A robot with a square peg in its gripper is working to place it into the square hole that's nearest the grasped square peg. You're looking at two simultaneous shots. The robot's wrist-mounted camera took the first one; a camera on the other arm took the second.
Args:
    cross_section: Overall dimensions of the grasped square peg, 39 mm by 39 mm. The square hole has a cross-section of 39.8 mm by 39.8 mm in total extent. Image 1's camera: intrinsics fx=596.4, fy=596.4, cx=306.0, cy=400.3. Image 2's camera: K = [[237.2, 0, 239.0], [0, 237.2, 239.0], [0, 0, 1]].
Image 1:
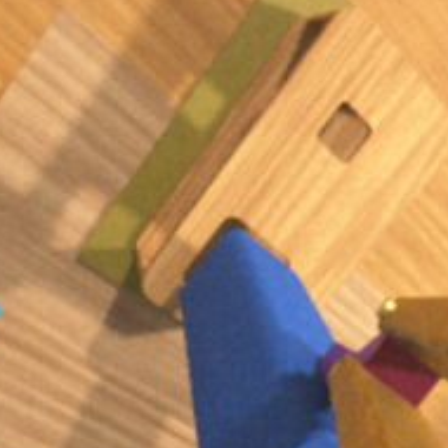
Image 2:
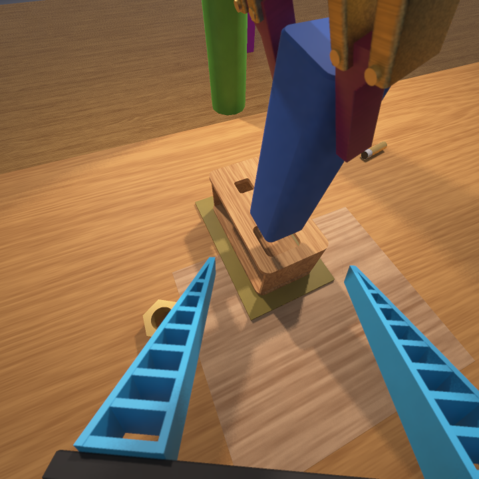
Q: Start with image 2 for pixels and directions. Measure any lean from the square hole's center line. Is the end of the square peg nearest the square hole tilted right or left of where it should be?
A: left

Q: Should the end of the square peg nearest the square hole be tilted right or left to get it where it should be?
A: right

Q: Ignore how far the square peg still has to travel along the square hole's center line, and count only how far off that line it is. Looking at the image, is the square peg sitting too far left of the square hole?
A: Yes

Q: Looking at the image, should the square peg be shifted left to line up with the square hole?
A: No

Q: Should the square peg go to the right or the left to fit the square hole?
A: It should go to the right.

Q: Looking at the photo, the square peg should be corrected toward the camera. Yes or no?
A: No

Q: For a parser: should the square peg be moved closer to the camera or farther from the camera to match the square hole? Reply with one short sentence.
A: It should be moved farther from the camera.

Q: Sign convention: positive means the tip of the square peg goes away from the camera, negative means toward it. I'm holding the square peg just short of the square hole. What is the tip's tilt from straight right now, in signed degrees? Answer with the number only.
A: 4

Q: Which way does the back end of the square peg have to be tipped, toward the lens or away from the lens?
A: Away from the lens

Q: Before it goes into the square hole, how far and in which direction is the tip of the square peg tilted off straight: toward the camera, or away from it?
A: 4° away from the camera
